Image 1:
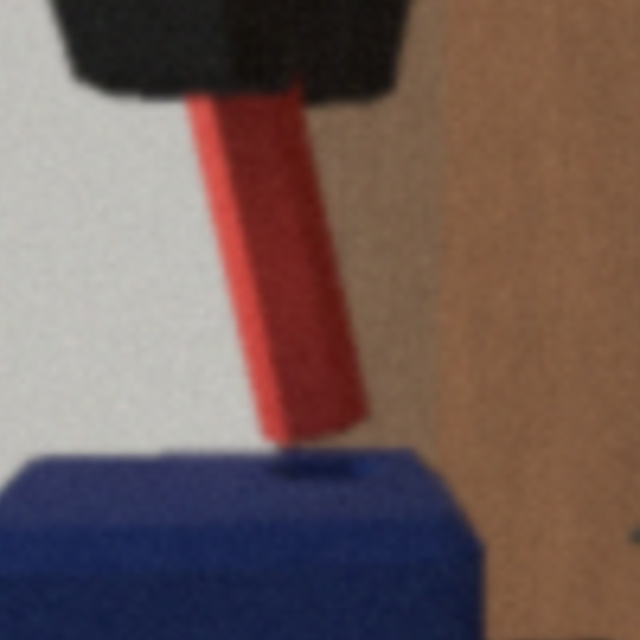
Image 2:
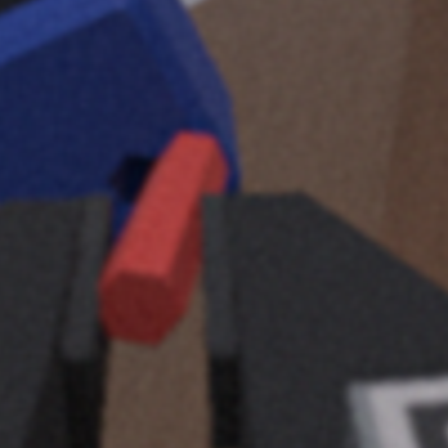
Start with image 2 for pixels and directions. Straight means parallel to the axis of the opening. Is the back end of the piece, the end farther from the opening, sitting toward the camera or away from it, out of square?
Toward the camera

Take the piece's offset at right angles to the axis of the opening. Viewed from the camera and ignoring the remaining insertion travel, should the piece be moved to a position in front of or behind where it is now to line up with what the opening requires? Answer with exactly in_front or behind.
behind

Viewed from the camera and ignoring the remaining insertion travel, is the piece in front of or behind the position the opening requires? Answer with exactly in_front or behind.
in_front

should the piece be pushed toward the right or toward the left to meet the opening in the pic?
toward the left

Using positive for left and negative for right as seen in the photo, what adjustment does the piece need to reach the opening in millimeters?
+6.2 mm

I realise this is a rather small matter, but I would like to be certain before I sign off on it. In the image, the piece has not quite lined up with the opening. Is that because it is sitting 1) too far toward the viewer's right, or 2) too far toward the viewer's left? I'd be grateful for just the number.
1

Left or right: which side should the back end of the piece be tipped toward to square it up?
Right
